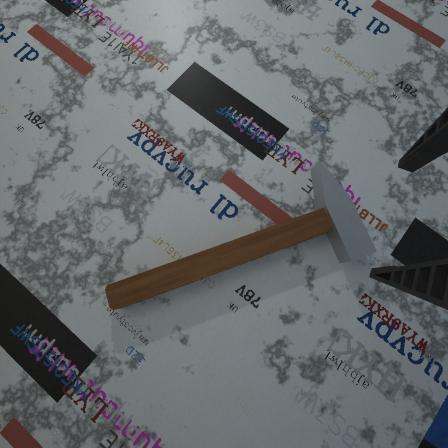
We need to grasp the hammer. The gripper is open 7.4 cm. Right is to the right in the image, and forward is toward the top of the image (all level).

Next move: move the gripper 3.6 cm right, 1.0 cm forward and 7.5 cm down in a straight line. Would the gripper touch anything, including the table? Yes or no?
No
